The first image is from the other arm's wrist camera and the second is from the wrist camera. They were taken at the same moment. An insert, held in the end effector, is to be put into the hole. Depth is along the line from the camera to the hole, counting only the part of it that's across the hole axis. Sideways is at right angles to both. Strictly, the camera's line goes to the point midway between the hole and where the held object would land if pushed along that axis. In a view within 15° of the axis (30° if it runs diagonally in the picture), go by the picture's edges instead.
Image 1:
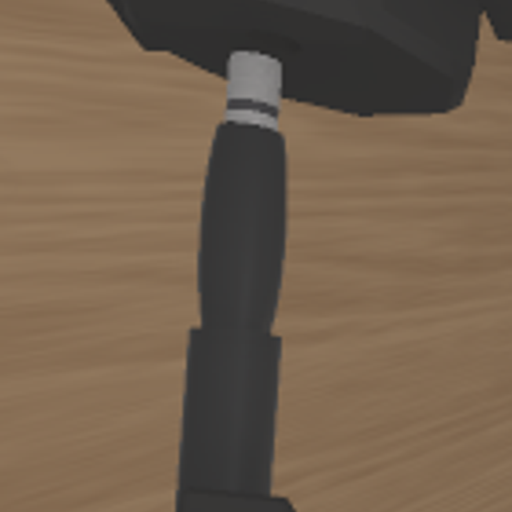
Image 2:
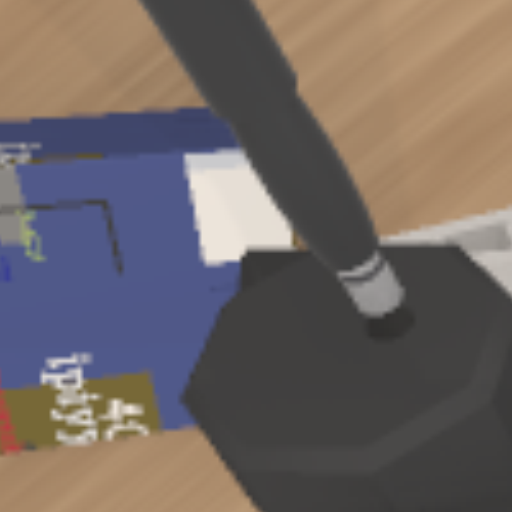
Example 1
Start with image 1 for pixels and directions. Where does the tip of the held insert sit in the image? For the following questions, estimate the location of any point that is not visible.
[256, 60]
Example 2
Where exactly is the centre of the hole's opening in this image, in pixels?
[274, 41]
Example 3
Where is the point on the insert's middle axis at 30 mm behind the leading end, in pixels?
[232, 386]
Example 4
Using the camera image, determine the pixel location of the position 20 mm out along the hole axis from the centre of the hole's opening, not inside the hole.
[239, 253]
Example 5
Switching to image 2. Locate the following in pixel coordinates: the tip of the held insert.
[380, 298]
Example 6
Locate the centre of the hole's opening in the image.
[389, 323]
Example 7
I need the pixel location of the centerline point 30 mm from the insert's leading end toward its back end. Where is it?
[224, 44]
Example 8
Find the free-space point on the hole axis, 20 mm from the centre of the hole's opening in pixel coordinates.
[300, 154]
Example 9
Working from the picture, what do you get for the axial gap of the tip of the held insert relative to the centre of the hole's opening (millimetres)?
2 mm
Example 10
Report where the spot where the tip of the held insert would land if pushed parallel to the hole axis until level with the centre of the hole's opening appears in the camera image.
[388, 313]
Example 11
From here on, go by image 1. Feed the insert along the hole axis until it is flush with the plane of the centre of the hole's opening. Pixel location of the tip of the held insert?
[259, 39]
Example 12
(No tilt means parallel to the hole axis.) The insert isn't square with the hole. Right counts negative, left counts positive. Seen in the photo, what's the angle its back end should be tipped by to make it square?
4°
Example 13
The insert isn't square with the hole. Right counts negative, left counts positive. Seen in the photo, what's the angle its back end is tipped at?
-4°
